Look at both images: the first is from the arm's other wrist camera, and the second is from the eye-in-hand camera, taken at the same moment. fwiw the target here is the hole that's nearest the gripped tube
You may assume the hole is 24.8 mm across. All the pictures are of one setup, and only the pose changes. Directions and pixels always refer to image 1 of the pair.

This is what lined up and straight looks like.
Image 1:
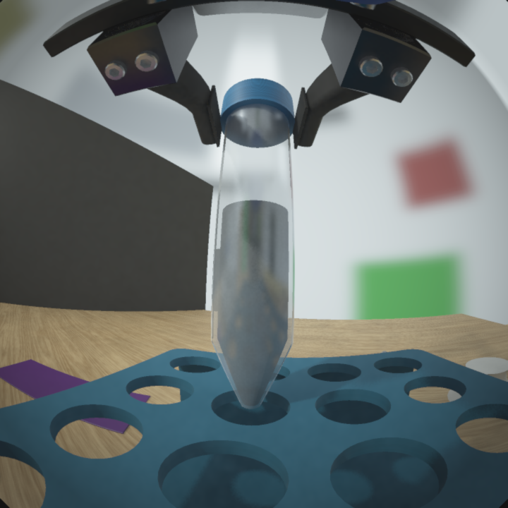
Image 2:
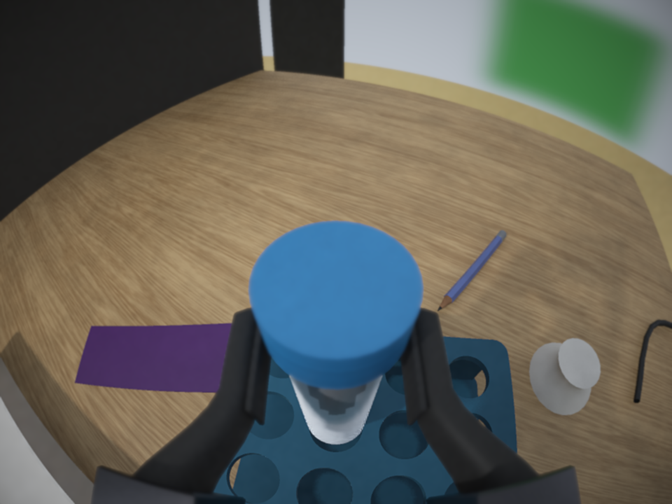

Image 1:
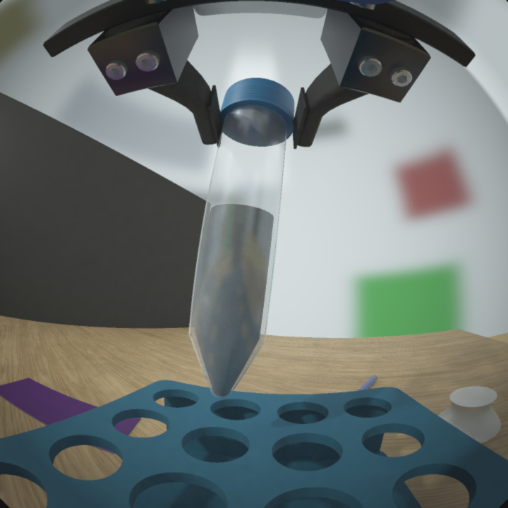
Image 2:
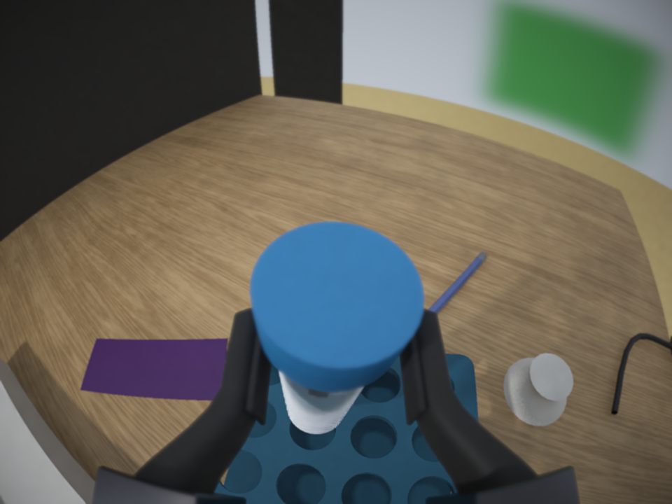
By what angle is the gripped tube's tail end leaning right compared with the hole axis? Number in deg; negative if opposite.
+4.4
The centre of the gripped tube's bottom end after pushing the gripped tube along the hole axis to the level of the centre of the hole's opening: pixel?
(221, 442)
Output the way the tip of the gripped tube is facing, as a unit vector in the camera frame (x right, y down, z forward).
[-0.12, 0.99, -0.12]
